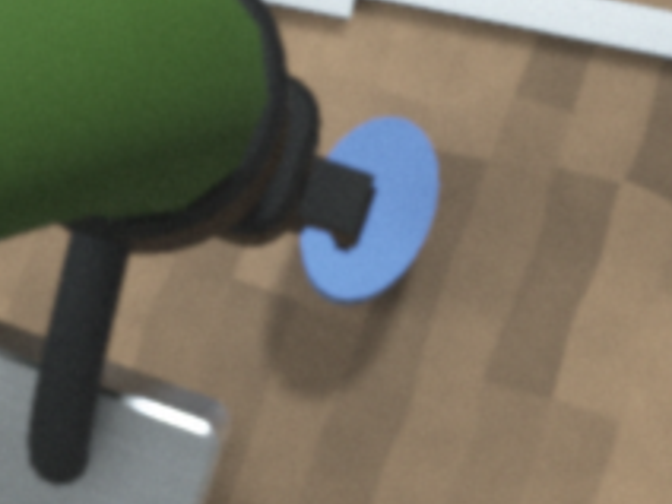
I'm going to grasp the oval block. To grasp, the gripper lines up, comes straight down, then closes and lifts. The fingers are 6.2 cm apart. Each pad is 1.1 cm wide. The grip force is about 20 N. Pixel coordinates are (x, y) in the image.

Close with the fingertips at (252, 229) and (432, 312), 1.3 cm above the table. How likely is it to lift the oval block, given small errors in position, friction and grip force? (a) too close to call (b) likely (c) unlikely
a
